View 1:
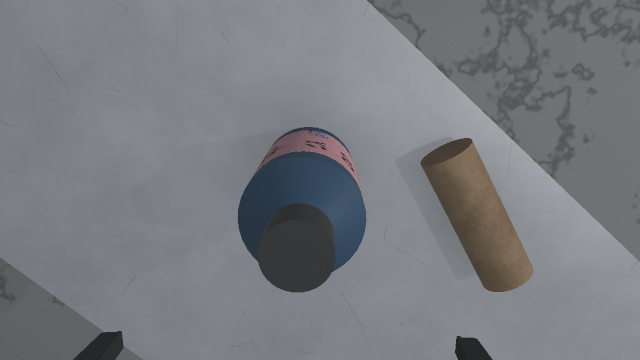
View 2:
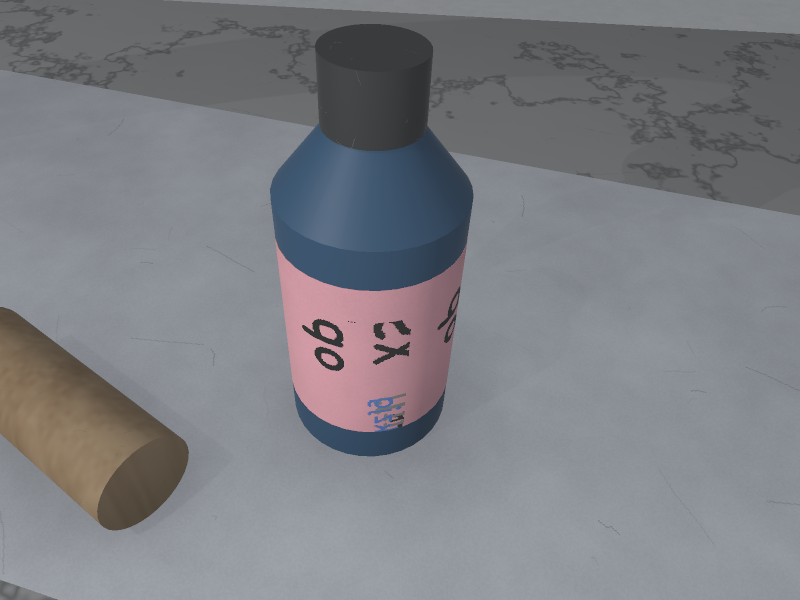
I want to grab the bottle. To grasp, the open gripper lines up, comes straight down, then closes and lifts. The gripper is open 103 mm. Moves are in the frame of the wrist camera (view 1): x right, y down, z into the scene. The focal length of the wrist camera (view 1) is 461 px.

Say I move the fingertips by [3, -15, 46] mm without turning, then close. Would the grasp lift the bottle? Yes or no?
No

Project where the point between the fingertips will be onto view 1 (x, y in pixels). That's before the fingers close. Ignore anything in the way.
[304, 264]

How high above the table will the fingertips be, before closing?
111 mm

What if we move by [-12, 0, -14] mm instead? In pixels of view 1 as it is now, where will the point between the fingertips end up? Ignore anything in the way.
[241, 358]

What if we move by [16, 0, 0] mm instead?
[339, 342]
